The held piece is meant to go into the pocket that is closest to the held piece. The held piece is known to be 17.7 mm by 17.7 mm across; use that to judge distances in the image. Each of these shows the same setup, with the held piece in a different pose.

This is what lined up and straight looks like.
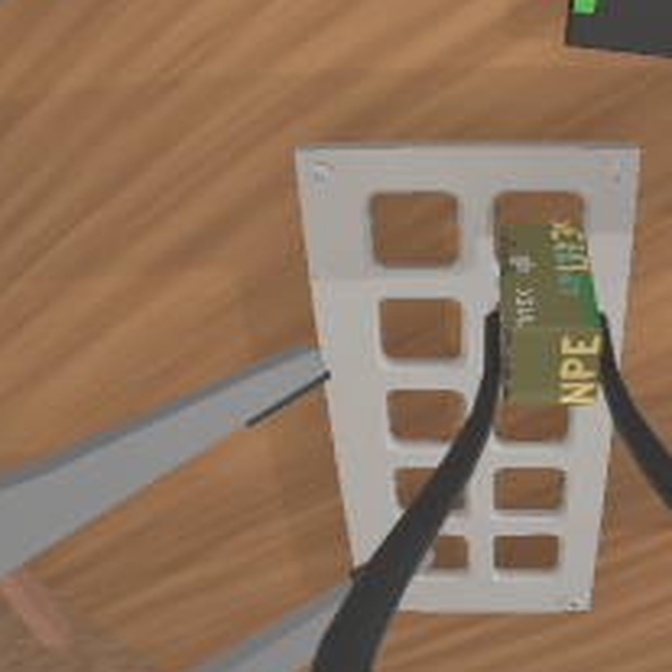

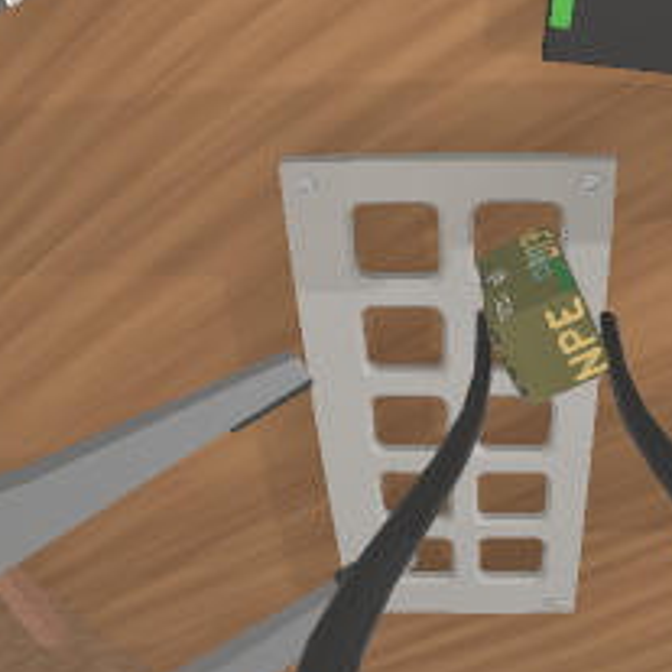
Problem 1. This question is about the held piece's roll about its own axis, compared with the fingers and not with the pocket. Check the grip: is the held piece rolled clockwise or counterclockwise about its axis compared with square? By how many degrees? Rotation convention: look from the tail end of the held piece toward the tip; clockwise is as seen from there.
counterclockwise, 25°
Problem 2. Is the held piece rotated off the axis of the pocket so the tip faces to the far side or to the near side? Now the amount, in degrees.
far side, 11°
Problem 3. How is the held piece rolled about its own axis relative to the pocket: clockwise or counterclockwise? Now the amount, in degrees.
counterclockwise, 25°

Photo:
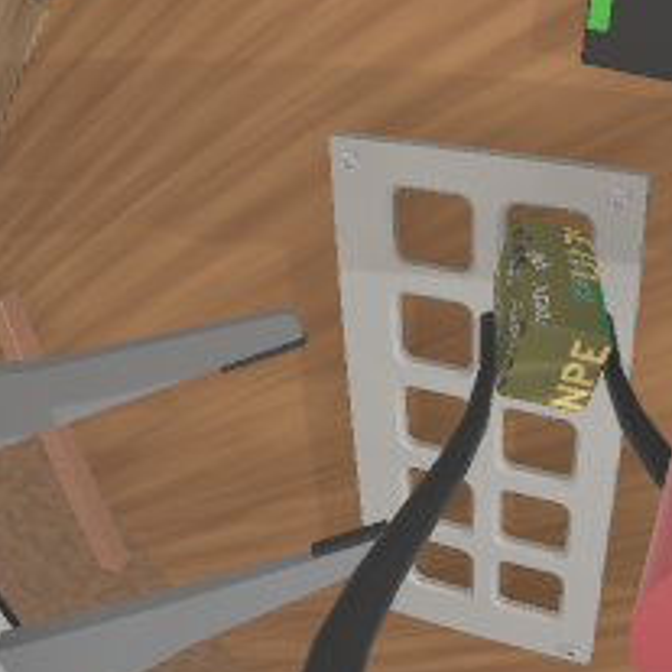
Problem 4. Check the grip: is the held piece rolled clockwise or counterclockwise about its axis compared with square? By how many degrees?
clockwise, 16°
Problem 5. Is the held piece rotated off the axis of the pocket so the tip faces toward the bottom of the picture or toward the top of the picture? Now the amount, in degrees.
up, 4°
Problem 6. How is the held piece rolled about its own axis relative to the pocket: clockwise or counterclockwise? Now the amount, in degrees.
clockwise, 16°

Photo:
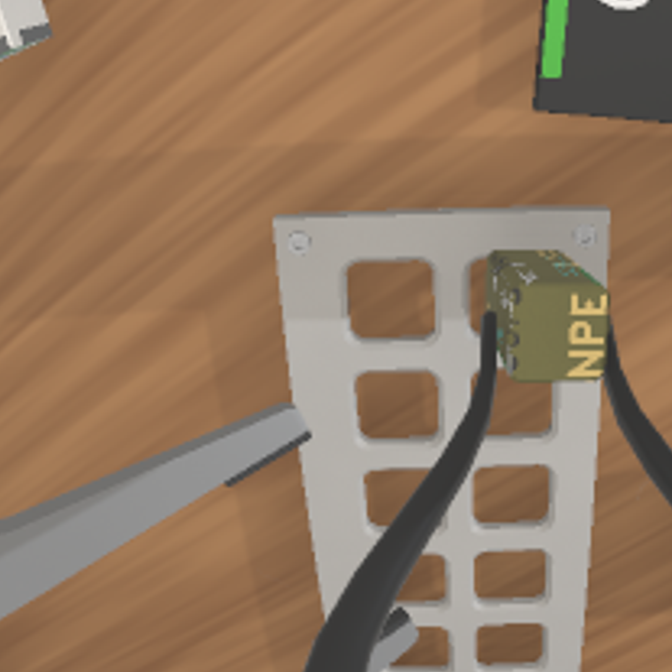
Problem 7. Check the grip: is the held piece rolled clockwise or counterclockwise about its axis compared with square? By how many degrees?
clockwise, 2°
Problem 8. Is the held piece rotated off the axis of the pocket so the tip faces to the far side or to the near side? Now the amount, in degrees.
far side, 10°
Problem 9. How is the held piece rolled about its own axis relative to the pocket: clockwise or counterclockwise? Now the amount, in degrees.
clockwise, 3°

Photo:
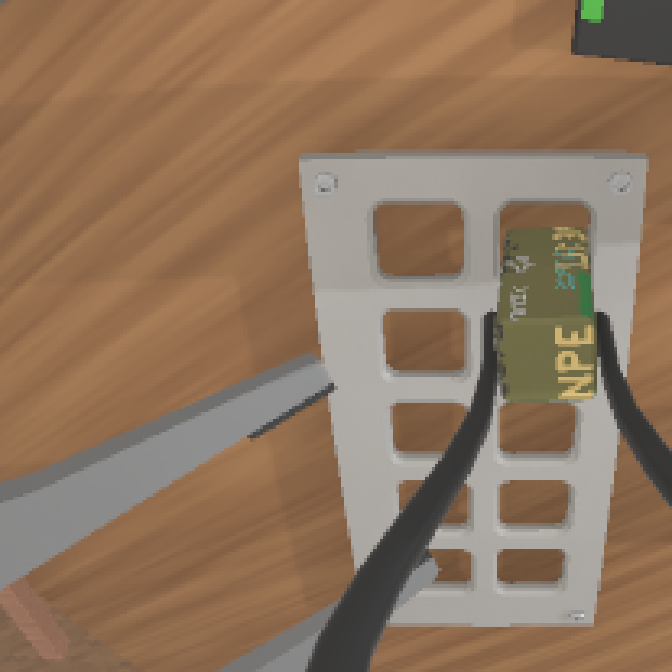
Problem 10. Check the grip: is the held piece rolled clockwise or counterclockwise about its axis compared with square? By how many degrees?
counterclockwise, 5°
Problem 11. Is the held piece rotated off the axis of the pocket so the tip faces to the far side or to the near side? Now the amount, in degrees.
far side, 4°
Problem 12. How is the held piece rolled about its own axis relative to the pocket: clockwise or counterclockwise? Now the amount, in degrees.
counterclockwise, 5°

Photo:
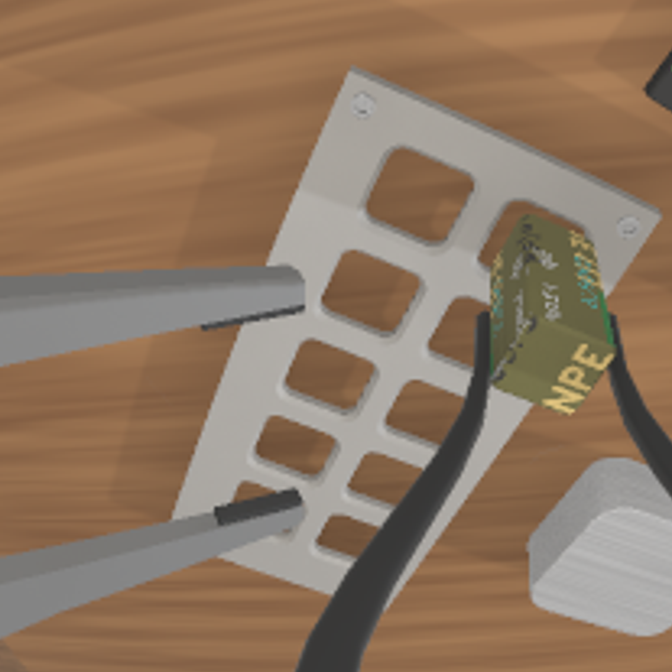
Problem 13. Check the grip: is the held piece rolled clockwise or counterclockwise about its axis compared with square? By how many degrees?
clockwise, 26°
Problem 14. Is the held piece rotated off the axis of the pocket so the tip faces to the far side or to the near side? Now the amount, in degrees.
0°
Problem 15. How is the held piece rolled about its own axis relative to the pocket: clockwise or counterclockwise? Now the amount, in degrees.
counterclockwise, 1°
